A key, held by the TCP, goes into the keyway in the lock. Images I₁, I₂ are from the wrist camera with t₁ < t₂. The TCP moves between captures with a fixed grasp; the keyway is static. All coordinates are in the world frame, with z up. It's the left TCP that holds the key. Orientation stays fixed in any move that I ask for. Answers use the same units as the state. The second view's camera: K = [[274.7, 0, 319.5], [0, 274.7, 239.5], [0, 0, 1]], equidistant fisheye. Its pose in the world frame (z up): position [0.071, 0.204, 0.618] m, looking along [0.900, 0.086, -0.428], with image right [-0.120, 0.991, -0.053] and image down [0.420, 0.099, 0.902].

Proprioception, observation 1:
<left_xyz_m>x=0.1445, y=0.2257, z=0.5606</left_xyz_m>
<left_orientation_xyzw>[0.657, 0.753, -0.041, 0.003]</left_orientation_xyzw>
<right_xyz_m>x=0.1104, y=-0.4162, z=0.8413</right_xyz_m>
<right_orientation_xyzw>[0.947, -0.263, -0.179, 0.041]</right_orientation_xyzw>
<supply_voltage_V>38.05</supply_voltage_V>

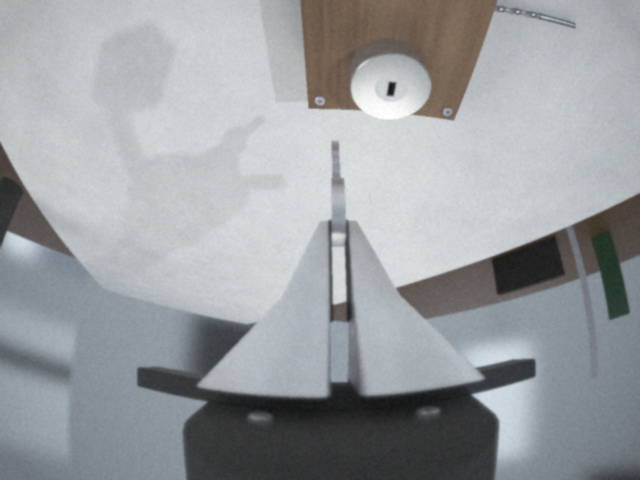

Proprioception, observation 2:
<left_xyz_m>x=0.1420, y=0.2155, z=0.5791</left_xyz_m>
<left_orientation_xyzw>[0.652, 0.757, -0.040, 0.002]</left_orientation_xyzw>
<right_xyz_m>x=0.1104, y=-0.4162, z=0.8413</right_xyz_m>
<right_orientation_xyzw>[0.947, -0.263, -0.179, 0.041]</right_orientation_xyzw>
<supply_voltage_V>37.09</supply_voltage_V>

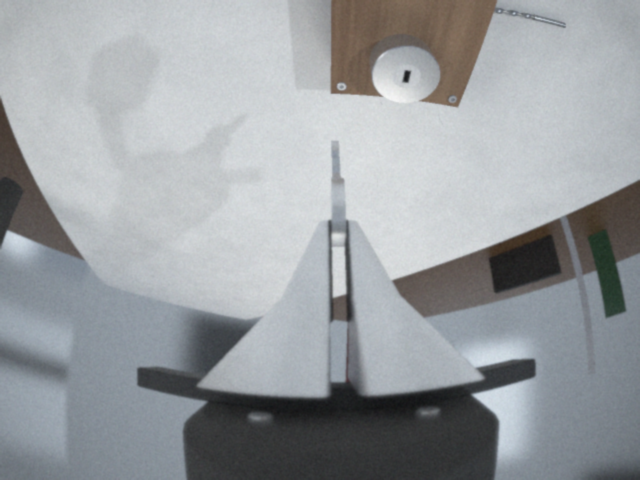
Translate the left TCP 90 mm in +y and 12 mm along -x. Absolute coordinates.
x=0.1300, y=0.3055, z=0.5791
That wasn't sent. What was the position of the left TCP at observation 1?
x=0.1445, y=0.2257, z=0.5606
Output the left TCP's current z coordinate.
0.5791
